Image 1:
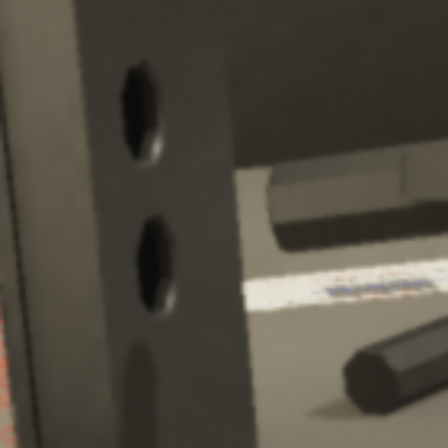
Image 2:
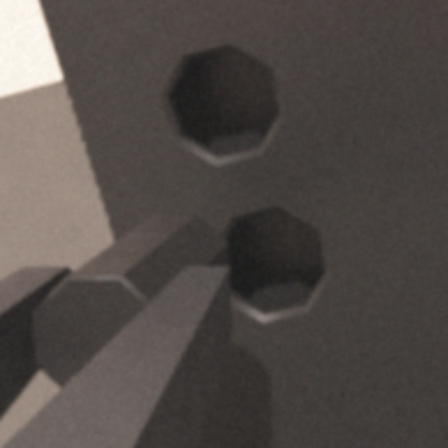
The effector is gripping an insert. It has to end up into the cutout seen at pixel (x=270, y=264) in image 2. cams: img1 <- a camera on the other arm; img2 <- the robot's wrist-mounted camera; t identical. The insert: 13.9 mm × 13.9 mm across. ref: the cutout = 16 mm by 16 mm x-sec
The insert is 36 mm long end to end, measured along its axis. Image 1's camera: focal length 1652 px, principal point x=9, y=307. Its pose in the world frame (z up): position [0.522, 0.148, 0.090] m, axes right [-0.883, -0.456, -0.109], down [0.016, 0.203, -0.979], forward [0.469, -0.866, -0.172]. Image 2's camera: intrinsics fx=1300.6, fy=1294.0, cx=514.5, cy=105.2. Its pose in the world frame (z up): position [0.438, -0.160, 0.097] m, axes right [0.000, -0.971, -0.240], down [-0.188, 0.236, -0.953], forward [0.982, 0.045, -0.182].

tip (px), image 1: x=280, y=209
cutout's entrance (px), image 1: x=158, y=267
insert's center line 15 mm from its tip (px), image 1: x=373, y=197
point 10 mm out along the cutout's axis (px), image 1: x=213, y=265
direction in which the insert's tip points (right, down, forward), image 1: [-0.89, 0.10, 0.45]
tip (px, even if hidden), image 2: x=178, y=263
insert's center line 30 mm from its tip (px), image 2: x=113, y=322
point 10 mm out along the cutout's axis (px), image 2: x=257, y=285
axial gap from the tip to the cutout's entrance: 24.3 mm
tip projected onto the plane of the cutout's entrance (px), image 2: x=218, y=215
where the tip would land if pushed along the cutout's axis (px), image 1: x=140, y=216
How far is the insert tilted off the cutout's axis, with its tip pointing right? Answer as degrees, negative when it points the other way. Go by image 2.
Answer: -1
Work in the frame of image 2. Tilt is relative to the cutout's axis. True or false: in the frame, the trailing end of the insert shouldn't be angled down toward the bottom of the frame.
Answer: False
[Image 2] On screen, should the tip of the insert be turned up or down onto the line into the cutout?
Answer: up
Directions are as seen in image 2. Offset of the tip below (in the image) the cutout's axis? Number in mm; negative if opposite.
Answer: -8.1
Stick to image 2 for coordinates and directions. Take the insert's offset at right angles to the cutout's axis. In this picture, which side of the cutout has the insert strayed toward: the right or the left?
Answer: It has strayed toward the left.
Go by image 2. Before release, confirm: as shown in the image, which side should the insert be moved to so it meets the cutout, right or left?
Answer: Right
